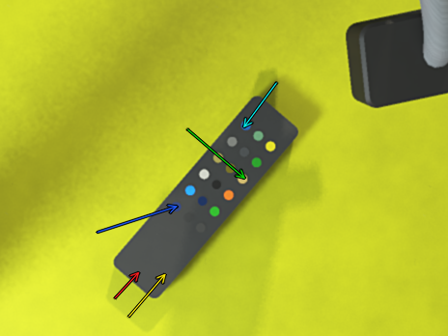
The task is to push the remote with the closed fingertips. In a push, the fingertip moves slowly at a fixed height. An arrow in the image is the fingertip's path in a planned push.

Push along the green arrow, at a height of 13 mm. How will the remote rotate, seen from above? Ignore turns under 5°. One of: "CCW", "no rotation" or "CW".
CW
